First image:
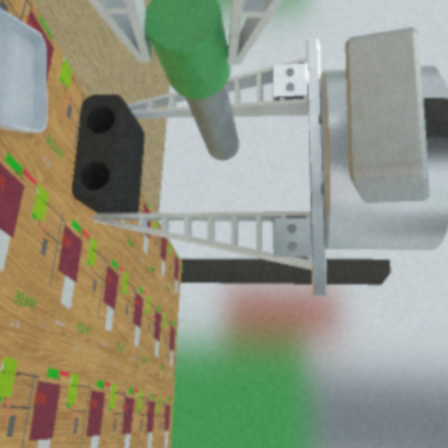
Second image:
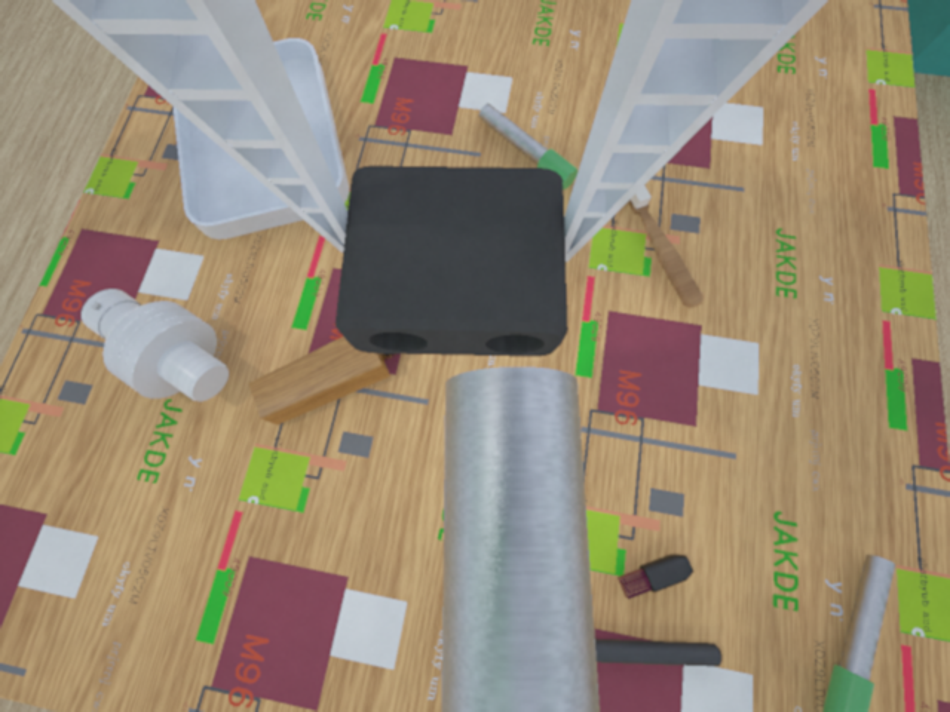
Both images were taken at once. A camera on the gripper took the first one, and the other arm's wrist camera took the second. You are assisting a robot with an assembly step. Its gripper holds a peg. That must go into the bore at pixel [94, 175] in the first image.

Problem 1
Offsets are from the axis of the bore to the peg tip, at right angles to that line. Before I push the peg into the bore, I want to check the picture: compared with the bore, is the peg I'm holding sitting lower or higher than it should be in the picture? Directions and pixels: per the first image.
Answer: higher
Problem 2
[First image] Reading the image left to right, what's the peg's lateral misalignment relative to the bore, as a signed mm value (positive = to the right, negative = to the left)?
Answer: +61 mm
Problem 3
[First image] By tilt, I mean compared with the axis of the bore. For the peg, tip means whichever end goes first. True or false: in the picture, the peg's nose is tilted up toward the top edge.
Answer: True
